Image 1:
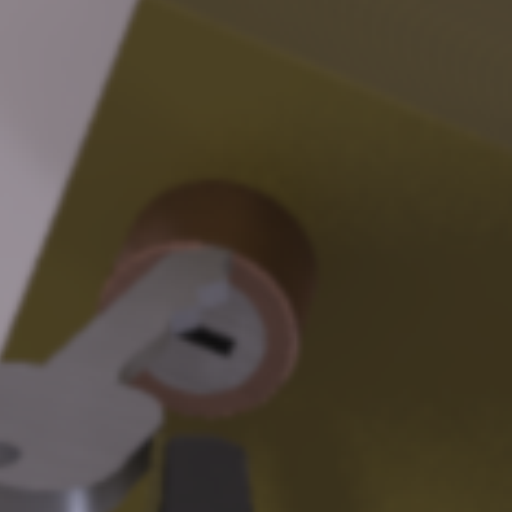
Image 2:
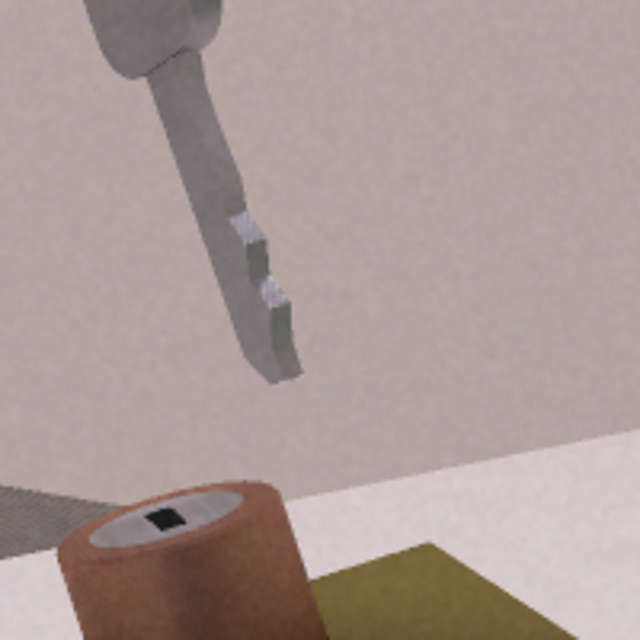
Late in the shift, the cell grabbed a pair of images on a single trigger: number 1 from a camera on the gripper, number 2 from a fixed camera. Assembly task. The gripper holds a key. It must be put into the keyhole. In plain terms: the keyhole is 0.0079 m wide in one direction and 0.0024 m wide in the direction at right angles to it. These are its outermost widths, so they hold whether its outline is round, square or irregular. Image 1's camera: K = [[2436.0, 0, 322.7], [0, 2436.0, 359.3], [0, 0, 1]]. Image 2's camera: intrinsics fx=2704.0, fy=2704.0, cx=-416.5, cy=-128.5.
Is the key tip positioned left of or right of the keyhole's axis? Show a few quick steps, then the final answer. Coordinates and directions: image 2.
Leading end at (287, 379), keyhole at (165, 519)
Gap along the axis ≈ 7.9 mm
Pushed straight in, it lands at (316, 468)
Its miss has a component of 159.6 px right
Scale that way ≈ 11.84 px/mm
Offset = 159.6 / 11.84 = 13.5 mm
So: right
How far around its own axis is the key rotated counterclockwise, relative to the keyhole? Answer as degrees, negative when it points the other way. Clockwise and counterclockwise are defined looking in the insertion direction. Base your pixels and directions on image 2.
20
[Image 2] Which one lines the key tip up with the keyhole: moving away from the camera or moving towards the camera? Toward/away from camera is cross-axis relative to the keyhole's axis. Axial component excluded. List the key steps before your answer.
Image 2: leading end at (287, 379), keyhole at (165, 519)
Image 1: leading end at (221, 259), keyhole at (195, 333)
Let g be the gap along the axis, d the offset away from image 2's camera, and s the offset to the right in image 2
s ≈ 13.5 mm
In image 2 it looks 8.3 mm out along the axis: 0.98 g + 0.22 d - 0.01 s = 8.3
In image 1 it looks -0.2 mm across the axis (right is positive): -0.98 d + 0.2 s = -0.2
Solving: g = 7.9 mm, d = 3.0 mm
So: towards
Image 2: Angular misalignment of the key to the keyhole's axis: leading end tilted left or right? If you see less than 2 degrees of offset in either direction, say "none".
none
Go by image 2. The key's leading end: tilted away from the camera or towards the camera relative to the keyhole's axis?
towards
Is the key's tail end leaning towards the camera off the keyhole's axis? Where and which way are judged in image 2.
no
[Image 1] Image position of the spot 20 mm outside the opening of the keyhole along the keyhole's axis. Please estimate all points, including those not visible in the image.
(152, 449)
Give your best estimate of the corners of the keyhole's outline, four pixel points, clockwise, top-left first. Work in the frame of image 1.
(162, 308), (237, 340), (229, 359), (153, 327)
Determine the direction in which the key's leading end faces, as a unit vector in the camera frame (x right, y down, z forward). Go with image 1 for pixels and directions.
[0.35, -0.40, 0.85]
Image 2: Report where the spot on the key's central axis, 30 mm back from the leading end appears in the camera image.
(171, 53)
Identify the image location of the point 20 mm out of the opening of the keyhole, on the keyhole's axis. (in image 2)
(91, 294)
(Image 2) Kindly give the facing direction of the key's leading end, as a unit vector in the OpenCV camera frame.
[0.27, 0.92, -0.30]
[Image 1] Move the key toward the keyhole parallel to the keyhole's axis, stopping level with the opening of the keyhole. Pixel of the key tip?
(236, 217)
